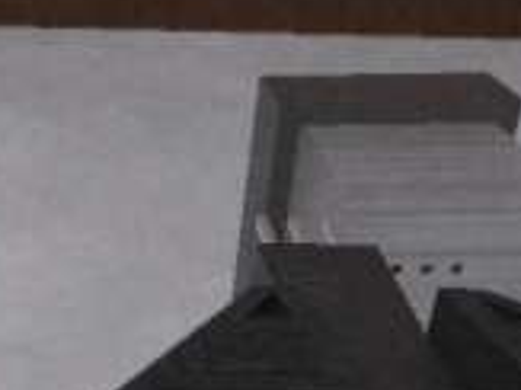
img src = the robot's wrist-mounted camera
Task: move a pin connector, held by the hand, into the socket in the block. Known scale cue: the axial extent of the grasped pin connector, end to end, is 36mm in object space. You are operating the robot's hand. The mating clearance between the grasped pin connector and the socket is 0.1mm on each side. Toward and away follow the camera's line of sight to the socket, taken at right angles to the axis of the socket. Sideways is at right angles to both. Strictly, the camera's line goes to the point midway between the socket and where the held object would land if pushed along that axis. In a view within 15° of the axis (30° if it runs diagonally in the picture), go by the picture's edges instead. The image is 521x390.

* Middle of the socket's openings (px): [427, 270]
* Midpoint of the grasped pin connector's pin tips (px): [294, 221]
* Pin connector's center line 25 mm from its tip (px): [350, 348]
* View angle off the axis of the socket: 35°
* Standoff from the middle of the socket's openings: 7.1 mm
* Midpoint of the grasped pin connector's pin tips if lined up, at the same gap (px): [451, 300]
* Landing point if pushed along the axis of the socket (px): [277, 194]
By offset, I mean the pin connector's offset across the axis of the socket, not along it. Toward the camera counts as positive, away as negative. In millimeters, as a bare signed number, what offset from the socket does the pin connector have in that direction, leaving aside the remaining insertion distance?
19.4
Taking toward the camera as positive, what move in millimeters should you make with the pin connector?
-19.4 mm
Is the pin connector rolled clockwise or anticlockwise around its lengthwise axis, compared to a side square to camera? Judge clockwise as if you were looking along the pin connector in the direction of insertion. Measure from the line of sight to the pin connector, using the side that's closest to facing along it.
Clockwise
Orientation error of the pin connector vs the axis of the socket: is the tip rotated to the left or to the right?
Right
